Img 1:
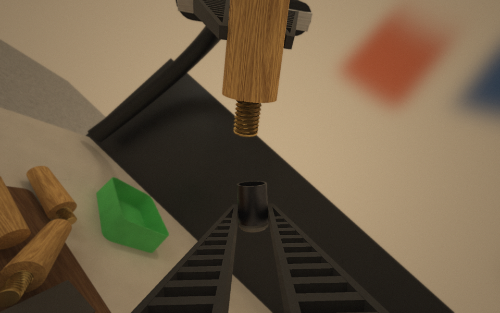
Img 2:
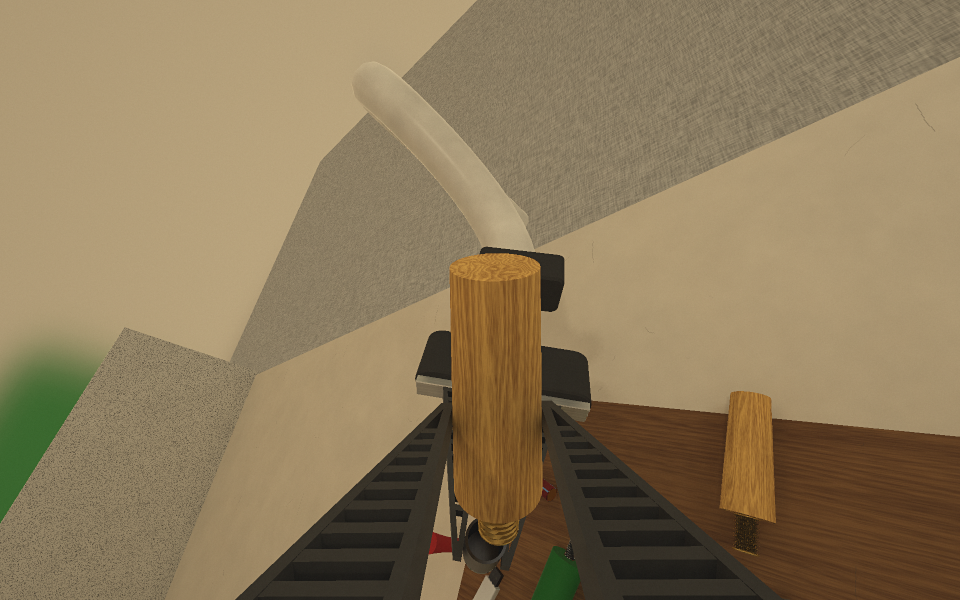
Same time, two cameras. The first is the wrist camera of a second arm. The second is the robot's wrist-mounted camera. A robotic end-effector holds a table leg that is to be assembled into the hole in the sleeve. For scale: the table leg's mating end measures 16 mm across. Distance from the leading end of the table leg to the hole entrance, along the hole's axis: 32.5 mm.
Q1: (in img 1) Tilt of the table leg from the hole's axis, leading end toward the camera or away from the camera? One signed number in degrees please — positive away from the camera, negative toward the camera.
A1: +24

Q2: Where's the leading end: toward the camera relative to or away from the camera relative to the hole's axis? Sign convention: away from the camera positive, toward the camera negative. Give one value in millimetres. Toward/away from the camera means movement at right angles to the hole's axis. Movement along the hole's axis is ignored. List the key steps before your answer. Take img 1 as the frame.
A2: Img 1: leading end at (245, 132), hole at (251, 183)
Img 2: leading end at (498, 527), hole at (486, 539)
Let g be the gap along the axis, d the offset away from img 1's camera, and s the offset to the right in img 1
s ≈ -2.4 mm
In img 1 it looks 32.3 mm out along the axis: 0.98 g + 0.18 d = 32.3
In img 2 it looks 5.5 mm out along the axis: 0.21 g - 0.94 d - 0.27 s = 5.5
Solving: g = 32.6 mm, d = 2.1 mm
Final answer: +2.1

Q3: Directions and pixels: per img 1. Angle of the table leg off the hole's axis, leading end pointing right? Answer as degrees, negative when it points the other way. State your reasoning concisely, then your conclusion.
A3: Leading end at (245, 132)
50 mm back along its center line: (255, 43)
If it were straight, that would be at (241, 52)
The difference has a component of 13.1 px right
At about 1.73 px/mm, that's 13.1 / 1.73 = 7.6 mm
Its tail end leans asin(7.6 / 50) = 9° that way, so its leading end points left
Final answer: -9

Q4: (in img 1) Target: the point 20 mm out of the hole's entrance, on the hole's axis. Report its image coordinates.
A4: (250, 152)

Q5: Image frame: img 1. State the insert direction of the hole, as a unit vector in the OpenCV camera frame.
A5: [0.05, 1.00, 0.05]

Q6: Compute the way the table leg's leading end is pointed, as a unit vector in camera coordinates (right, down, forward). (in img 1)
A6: [-0.11, 0.89, 0.45]

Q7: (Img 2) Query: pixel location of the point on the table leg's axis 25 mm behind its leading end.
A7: (497, 479)

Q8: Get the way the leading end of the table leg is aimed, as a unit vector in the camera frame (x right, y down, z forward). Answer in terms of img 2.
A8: [0.03, 0.92, 0.39]

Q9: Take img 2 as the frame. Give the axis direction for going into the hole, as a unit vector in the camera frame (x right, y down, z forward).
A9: [-0.07, 0.67, 0.74]

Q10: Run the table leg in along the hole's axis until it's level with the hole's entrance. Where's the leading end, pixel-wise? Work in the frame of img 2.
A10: (490, 545)

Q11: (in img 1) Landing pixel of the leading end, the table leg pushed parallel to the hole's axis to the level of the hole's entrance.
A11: (247, 183)

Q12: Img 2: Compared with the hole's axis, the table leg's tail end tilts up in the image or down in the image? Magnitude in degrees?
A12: up, 25°
